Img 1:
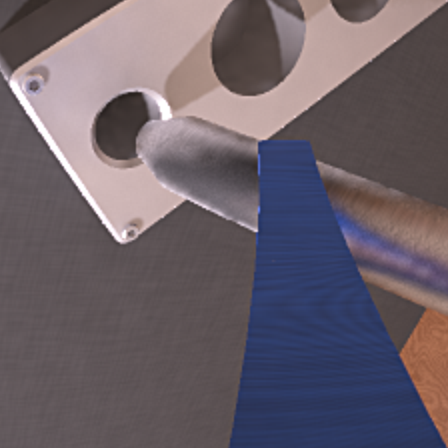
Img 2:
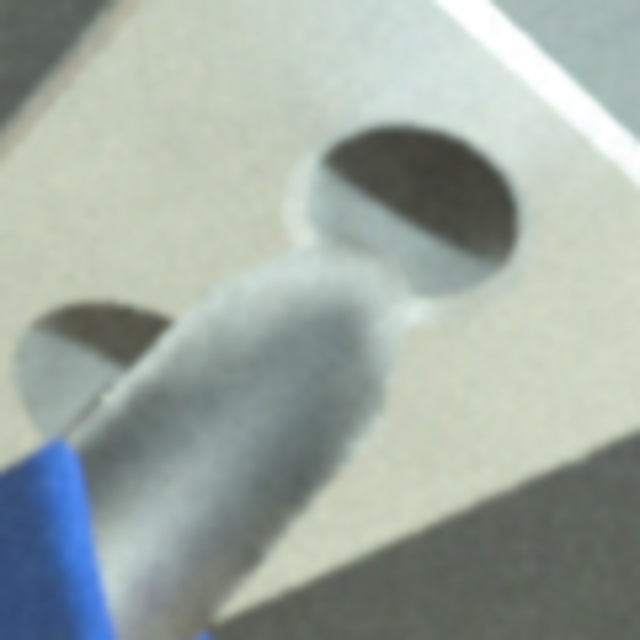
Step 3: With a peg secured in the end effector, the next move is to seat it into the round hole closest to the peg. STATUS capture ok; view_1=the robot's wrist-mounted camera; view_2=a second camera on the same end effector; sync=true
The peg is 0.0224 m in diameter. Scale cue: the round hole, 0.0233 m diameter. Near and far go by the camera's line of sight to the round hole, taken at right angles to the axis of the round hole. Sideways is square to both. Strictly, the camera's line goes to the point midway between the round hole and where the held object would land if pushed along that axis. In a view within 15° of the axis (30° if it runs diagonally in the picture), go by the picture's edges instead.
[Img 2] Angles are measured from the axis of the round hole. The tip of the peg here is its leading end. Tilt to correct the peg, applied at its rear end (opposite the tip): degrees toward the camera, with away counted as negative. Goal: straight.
13°

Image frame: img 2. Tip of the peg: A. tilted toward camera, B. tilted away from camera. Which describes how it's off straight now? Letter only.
A

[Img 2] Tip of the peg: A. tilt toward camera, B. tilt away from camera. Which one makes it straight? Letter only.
B

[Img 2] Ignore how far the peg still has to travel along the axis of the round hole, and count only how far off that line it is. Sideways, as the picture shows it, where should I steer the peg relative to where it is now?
Further right

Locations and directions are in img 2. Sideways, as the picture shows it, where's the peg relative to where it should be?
Too far left

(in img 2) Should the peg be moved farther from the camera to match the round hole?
No

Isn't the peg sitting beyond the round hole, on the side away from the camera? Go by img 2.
Yes

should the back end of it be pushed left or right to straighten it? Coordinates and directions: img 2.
right

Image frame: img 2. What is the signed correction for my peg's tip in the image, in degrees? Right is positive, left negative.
-14°

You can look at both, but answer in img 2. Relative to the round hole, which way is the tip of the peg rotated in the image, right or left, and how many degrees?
Right, 14 degrees
